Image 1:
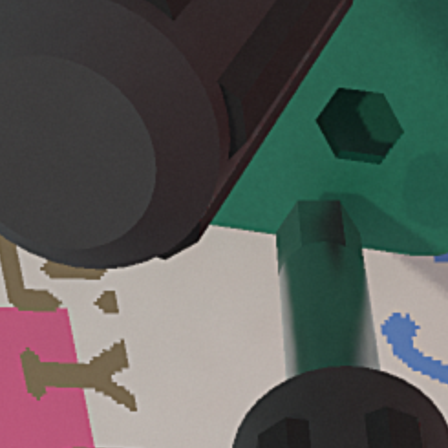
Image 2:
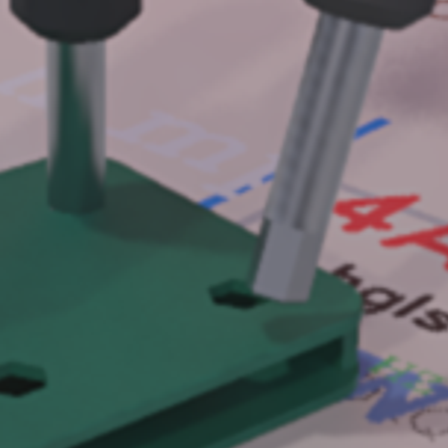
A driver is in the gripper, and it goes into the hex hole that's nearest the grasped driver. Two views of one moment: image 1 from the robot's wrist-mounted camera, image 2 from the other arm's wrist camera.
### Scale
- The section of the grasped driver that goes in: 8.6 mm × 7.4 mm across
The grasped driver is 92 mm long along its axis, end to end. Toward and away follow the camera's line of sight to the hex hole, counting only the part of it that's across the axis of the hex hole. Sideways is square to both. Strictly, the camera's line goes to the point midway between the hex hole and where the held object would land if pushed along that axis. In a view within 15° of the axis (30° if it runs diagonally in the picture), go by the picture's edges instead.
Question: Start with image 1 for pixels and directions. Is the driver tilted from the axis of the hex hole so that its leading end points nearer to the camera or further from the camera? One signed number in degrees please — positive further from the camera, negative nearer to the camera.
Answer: 7
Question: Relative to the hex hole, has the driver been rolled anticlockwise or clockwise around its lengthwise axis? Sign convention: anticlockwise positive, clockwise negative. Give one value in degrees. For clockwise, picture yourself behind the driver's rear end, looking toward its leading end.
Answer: 0
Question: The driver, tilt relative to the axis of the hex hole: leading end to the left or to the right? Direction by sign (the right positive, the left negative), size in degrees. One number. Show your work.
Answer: Leading end at [317, 230]
30 mm back along its center line: [335, 393]
If it were straight, that would be at [232, 385]
The difference has a component of 93.7 px to the right
At about 11.3 px/mm, that's 93.7 / 11.3 = 8.3 mm
Its rear end leans asin(8.3 / 30) = 16° that way, so its leading end points to the left
=> -16
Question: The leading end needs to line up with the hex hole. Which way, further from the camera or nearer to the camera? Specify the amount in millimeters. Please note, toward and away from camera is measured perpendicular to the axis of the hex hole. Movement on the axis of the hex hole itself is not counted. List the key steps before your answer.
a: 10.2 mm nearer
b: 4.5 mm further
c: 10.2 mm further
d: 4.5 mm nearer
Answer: Image 1: leading end at [317, 230], hex hole at [359, 126]
Image 2: leading end at [274, 294], hex hole at [239, 294]
Let g be the gap along the axis, d the offset away from image 1's camera, and s the offset to the right in image 1
s ≈ 1.4 mm
In image 1 it looks 11.3 mm out along the axis: 0.48 g + 0.88 d - 0.01 s = 11.3
In image 2 it looks 0.1 mm out along the axis: 0.89 g - 0.44 d + 0.15 s = 0.1
Solving: g = 4.9 mm, d = 10.2 mm
=> a
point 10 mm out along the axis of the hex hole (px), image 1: [335, 169]
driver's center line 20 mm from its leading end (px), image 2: [316, 147]
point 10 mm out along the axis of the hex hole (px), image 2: [242, 226]
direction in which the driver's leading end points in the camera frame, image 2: [-0.25, 0.94, 0.25]
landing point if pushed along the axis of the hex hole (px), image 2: [273, 328]
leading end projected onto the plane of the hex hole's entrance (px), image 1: [329, 208]
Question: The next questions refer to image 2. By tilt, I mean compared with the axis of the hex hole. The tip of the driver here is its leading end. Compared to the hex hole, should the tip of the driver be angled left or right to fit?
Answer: Right.
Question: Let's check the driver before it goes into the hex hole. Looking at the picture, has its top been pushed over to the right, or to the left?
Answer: Right
